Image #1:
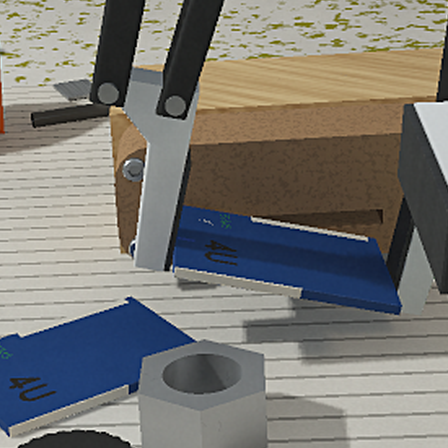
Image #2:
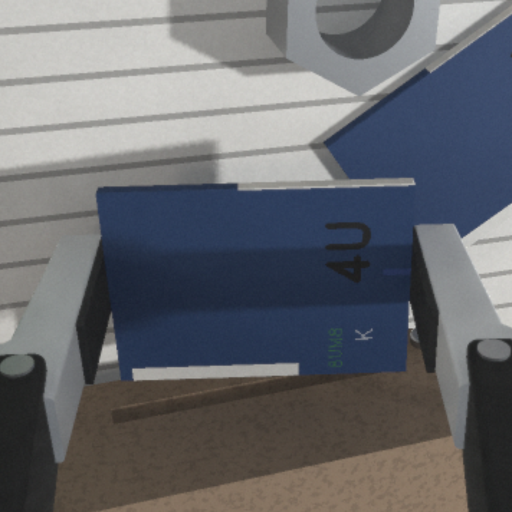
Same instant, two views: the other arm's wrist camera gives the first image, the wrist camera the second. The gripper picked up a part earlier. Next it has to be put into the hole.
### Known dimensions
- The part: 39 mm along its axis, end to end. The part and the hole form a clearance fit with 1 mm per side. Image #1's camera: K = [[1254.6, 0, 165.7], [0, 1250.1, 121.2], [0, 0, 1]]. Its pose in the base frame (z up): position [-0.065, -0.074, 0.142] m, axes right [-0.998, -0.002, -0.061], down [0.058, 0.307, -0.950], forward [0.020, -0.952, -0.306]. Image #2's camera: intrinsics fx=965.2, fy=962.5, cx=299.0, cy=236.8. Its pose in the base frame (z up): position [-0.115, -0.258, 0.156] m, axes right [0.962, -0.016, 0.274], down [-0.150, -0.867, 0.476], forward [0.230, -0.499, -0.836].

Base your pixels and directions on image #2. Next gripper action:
Twist the part 14 degrees counterclockwise, as seen from its rear end. Shift the part 1 mm left and 1 mm farther from the camera. Then push it straight in.
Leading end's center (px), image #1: (274, 225)
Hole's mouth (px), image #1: (277, 222)
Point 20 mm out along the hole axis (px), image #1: (284, 254)
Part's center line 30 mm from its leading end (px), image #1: (284, 275)
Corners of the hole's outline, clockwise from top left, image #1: (172, 220), (382, 209), (382, 225), (173, 236)
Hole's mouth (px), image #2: (257, 388)
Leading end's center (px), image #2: (264, 372)
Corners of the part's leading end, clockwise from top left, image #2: (122, 373), (404, 363), (406, 372), (121, 381)
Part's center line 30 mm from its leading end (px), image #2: (257, 231)
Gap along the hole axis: 4 mm
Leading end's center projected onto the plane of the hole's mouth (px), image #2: (264, 391)
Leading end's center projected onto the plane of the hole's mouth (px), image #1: (272, 218)
